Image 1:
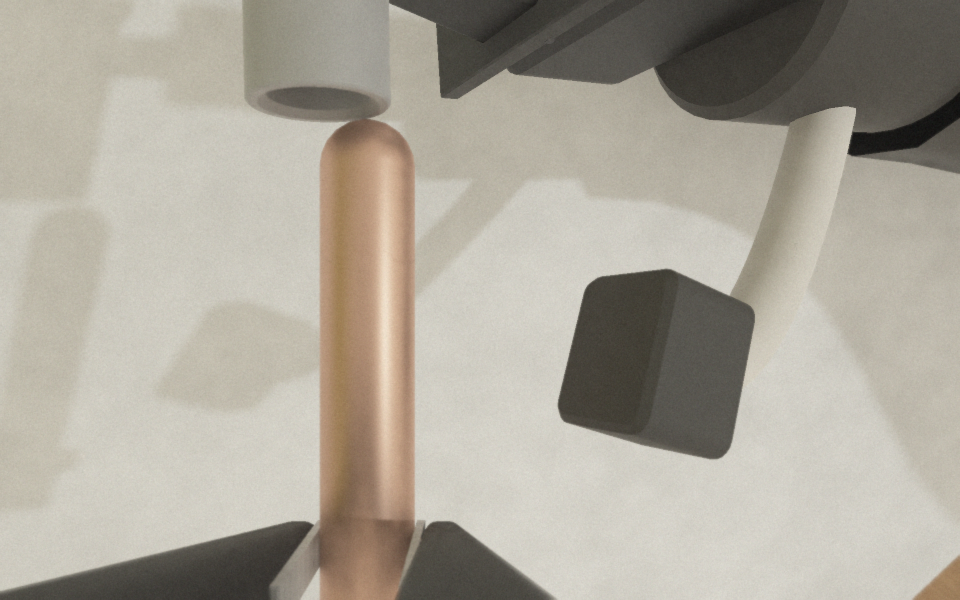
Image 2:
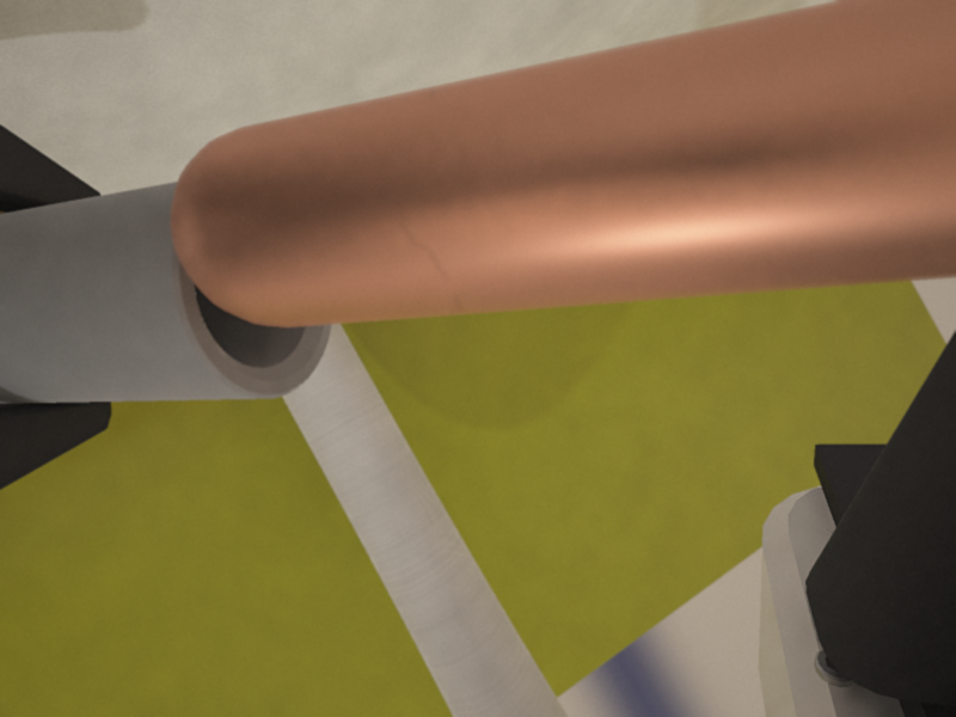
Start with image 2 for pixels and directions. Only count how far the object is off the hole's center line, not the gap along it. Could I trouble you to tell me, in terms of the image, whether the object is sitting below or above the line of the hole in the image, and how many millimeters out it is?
Above, 5.0 mm
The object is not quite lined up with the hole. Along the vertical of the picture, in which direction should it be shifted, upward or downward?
Downward
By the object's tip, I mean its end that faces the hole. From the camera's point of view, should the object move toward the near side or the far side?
Toward the far side.
